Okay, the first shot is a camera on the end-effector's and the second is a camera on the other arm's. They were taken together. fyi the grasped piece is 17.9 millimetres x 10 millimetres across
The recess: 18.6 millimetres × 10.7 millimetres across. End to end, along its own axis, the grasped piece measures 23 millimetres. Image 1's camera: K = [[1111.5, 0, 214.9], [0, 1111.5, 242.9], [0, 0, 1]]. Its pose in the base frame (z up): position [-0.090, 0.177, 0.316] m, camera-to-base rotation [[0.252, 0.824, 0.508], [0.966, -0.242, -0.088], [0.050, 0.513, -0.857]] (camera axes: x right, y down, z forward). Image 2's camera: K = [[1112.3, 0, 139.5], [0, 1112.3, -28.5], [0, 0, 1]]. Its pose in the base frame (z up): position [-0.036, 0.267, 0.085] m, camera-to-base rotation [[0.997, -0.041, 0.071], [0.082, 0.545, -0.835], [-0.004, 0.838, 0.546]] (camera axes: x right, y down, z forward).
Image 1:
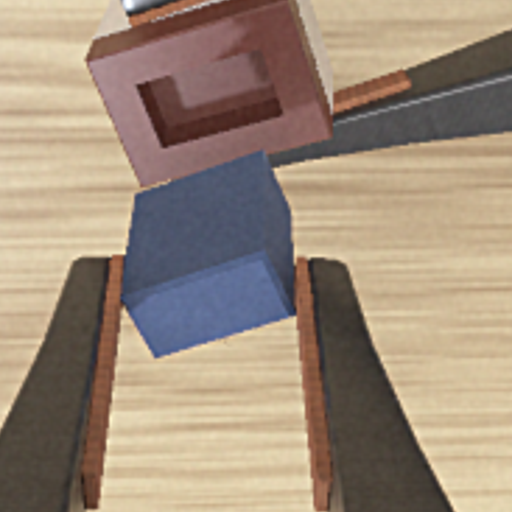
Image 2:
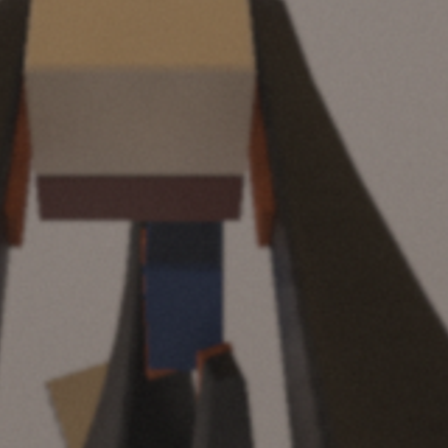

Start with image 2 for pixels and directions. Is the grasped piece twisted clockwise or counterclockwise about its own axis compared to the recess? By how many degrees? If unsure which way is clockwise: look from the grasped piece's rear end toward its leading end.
counterclockwise, 3°
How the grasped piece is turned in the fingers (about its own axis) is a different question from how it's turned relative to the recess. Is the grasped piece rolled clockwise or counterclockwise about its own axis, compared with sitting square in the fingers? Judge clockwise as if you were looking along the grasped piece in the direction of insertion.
counterclockwise
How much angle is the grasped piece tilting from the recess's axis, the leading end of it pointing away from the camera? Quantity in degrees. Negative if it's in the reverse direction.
+3
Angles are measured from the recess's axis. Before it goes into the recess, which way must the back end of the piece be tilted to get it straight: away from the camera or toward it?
The back end must be tilted 3° away from the camera.
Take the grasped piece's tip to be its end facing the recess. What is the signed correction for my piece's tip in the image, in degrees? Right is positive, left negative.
2°
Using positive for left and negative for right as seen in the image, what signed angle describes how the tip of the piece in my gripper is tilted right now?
2°
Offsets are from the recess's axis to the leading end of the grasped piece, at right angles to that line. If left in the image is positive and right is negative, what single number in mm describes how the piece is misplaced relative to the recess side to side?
-5.9 mm
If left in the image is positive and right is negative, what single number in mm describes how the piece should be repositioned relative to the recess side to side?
+5.9 mm
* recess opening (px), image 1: (209, 100)
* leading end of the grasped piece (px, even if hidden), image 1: (213, 199)
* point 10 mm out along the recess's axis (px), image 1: (203, 133)
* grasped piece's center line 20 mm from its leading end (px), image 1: (208, 292)
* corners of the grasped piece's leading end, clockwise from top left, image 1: (142, 193), (260, 152), (284, 205), (169, 243)
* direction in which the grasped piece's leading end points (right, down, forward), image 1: [0.03, -0.57, 0.82]
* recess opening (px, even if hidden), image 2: (139, 118)
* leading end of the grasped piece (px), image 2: (185, 209)
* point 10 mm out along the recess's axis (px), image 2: (139, 172)
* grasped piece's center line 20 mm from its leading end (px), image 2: (187, 302)
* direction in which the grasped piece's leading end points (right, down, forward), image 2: [-0.04, -0.78, -0.62]
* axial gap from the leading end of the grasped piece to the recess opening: 17.5 mm
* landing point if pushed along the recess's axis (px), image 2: (189, 118)
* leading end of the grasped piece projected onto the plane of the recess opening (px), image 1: (223, 135)
